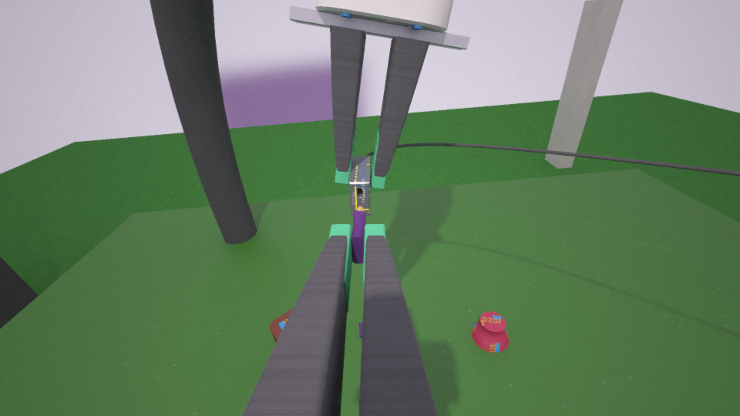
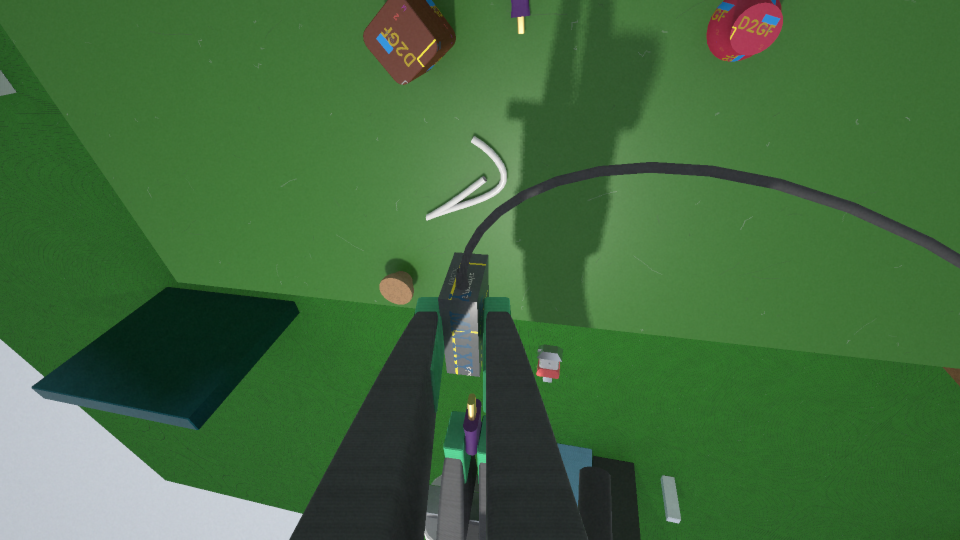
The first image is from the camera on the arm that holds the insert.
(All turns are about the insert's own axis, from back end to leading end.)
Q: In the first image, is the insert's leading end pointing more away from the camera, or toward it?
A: away
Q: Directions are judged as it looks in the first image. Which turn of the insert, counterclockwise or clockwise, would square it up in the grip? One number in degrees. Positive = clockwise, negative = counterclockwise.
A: 0
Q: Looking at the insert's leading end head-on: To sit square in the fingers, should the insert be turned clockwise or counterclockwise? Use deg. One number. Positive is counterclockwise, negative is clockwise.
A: 0
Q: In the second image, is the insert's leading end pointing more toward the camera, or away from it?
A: toward
